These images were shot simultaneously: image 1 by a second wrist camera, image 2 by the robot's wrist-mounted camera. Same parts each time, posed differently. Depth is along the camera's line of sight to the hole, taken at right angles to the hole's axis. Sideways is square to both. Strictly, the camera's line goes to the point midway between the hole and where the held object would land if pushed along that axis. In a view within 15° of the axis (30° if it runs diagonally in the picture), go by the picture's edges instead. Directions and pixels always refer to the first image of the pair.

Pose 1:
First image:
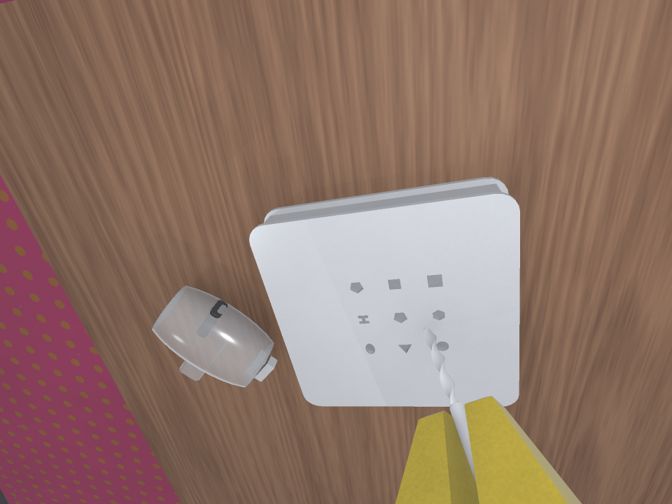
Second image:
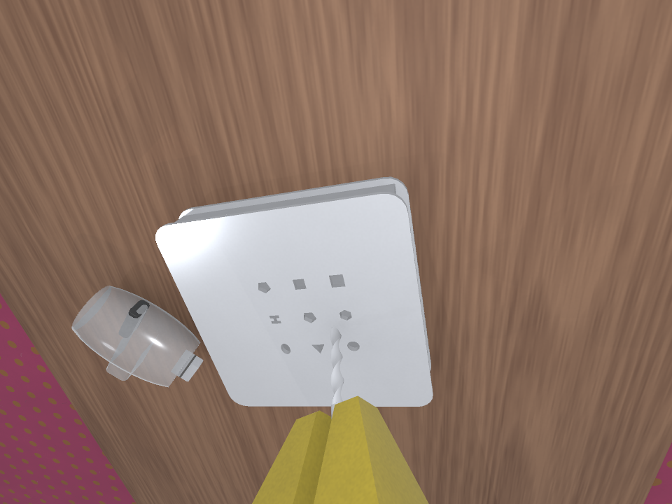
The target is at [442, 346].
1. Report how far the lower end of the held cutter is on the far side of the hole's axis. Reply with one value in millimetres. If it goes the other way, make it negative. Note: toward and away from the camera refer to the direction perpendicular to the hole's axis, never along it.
-8.7
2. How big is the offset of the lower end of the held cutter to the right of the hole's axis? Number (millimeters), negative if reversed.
-4.4
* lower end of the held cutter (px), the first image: [427, 330]
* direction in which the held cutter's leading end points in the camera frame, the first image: [-0.02, -0.46, 0.89]

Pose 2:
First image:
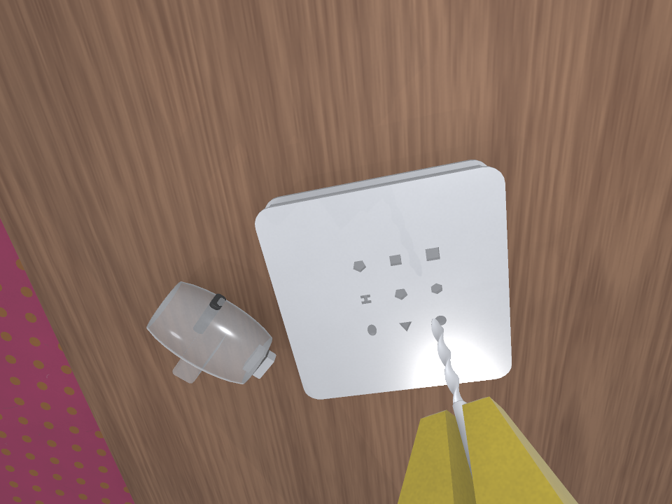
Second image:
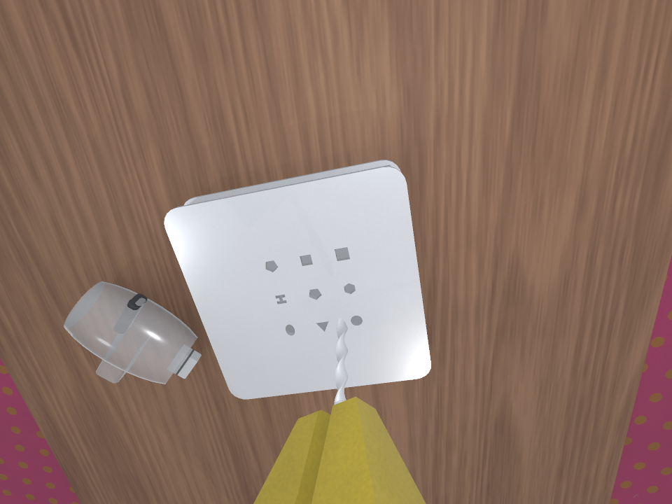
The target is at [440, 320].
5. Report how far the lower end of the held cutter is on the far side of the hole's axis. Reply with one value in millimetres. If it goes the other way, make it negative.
-8.5
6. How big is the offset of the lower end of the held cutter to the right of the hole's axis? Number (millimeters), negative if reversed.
-1.8
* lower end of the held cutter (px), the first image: [435, 322]
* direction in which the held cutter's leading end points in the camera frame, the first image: [0.02, -0.54, 0.84]

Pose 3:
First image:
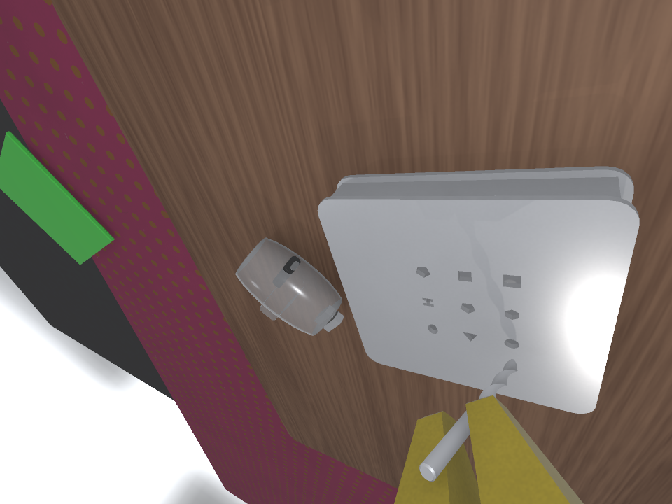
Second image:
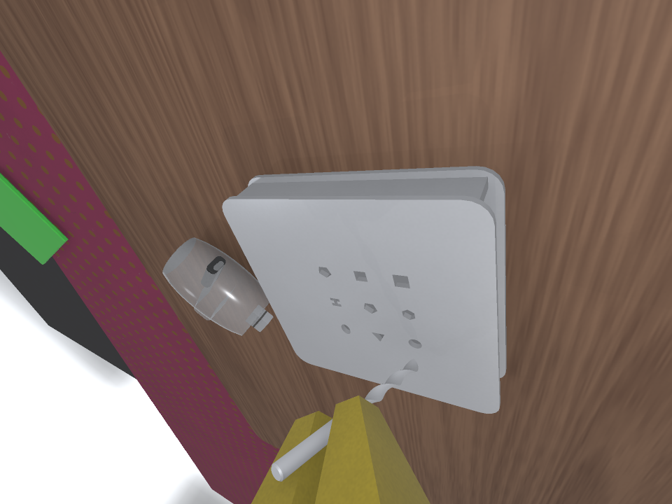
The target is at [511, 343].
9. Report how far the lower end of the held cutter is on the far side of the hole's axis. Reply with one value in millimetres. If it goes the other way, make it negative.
3.1
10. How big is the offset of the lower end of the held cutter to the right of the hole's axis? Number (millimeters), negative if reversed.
1.6
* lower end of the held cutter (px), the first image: [514, 364]
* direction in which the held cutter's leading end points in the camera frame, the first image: [0.67, -0.18, 0.72]

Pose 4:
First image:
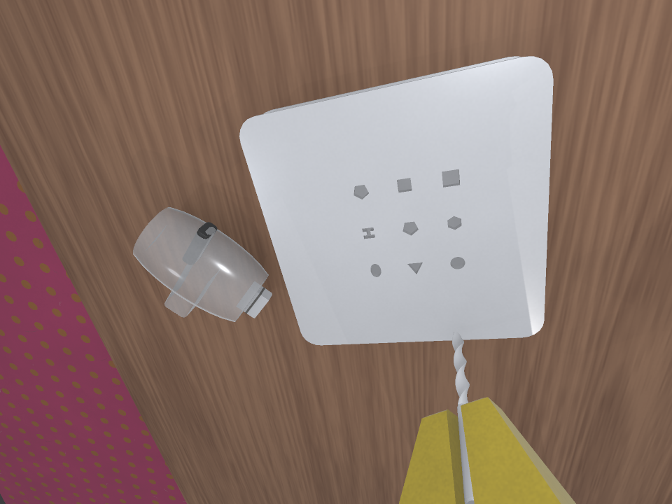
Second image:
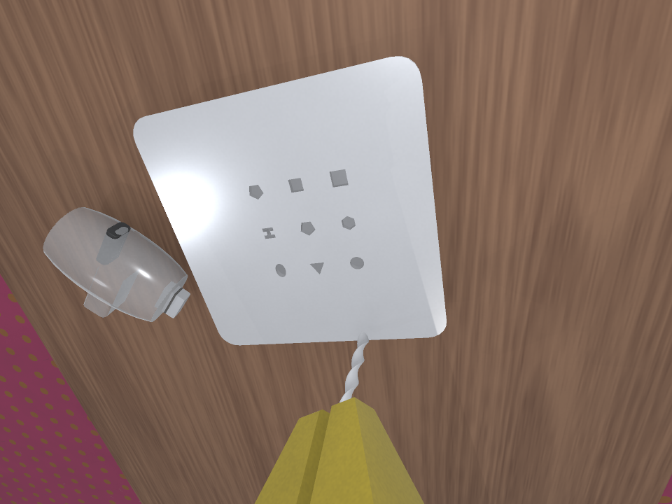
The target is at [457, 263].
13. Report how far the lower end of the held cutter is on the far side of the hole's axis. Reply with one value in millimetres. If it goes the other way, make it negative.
25.7
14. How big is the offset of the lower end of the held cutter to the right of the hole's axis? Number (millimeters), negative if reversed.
-3.8
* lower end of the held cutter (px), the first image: [457, 335]
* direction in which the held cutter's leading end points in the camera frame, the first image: [0.23, -0.41, 0.88]

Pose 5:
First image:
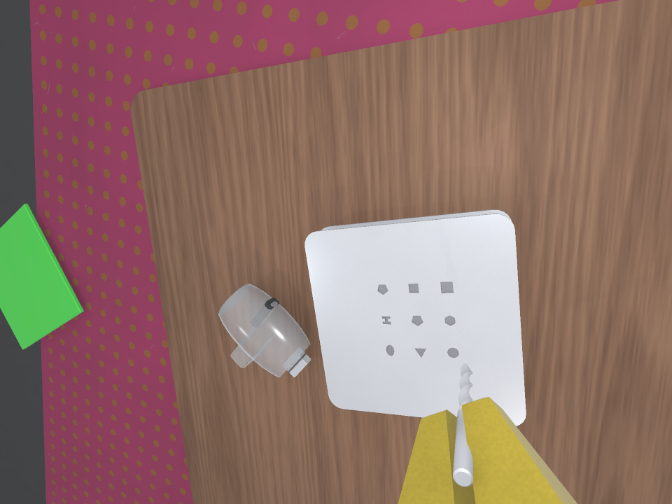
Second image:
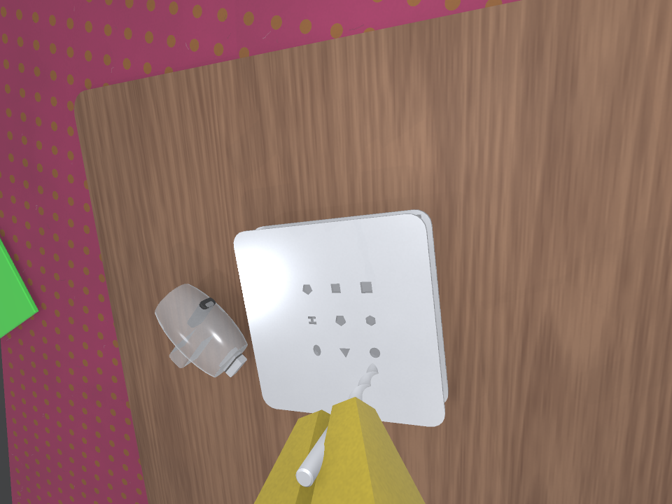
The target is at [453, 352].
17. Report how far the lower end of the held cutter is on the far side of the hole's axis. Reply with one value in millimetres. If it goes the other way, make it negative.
-6.0
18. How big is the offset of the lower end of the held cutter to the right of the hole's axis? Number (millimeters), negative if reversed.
5.3
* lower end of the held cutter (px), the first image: [466, 368]
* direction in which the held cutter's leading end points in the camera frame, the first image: [0.35, -0.09, 0.93]
